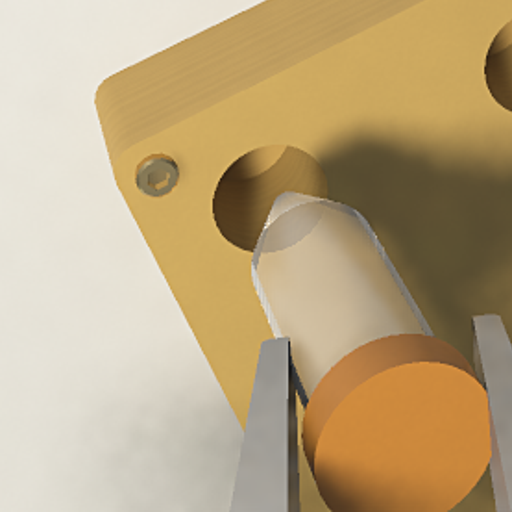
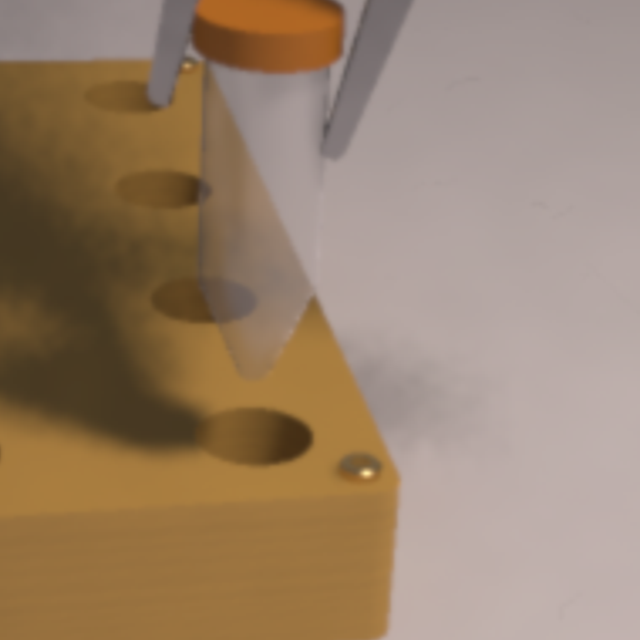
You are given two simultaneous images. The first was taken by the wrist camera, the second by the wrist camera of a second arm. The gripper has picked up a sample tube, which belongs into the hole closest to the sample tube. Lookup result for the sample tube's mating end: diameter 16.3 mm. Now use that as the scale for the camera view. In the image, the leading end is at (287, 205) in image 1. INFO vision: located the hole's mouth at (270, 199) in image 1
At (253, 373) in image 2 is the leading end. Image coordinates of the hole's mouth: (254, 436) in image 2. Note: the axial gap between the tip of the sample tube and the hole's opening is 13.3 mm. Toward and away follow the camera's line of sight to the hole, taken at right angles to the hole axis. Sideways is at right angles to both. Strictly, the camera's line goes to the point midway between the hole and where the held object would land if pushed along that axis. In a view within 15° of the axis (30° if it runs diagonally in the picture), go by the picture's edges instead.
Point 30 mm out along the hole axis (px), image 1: (323, 309)
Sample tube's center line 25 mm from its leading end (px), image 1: (335, 303)
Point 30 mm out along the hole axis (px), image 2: (262, 246)
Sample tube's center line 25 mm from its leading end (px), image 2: (260, 208)
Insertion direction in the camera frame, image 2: [-0.09, 0.87, 0.48]
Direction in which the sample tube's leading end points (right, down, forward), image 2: [-0.09, 0.87, 0.48]
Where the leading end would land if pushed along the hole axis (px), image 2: (250, 456)
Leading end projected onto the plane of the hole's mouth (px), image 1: (266, 162)
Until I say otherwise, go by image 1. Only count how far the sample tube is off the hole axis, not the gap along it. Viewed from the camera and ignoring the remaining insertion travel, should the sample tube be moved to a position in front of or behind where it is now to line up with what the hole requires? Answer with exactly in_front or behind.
behind
